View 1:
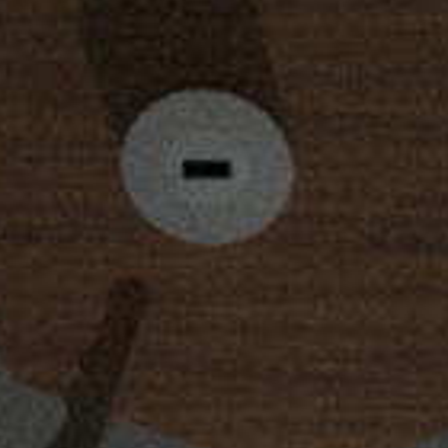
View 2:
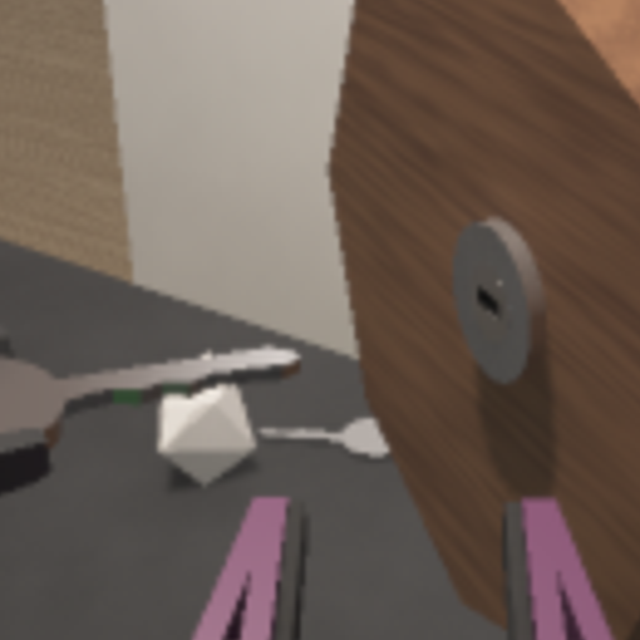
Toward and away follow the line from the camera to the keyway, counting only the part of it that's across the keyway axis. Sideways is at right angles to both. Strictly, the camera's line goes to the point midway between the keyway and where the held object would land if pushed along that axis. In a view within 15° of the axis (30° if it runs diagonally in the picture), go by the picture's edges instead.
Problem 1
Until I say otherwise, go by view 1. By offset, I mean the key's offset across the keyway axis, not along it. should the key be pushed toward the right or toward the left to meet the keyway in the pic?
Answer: toward the right
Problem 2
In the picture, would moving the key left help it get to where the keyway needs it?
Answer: No
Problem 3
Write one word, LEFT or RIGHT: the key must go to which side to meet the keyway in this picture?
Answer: RIGHT
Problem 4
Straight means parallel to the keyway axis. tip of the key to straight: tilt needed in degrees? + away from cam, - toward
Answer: +5°
